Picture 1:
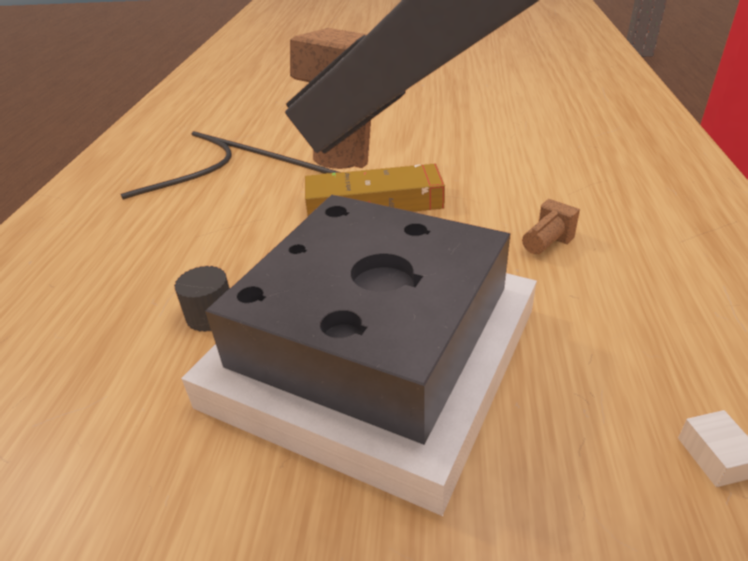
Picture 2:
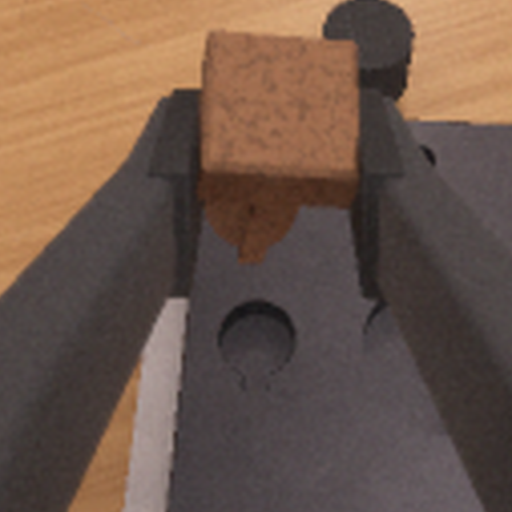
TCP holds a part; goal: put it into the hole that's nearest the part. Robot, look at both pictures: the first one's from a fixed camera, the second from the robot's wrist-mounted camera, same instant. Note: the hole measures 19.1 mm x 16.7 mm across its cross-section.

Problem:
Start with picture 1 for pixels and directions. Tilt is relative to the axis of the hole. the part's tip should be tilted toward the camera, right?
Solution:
no

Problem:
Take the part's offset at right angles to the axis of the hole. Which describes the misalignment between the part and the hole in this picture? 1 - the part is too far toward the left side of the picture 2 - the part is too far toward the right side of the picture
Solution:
2

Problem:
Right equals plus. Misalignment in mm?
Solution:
5 mm

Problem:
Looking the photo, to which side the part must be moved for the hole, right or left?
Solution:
Left

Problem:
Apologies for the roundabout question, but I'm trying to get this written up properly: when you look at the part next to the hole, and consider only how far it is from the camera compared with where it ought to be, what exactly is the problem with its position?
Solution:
It's too close to the camera

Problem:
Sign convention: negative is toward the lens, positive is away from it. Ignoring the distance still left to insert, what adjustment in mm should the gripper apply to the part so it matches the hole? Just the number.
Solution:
3

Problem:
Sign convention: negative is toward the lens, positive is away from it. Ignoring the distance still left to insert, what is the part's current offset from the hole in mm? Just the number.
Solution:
-3

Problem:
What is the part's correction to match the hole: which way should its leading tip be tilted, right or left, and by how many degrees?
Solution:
Right, 8.2 degrees
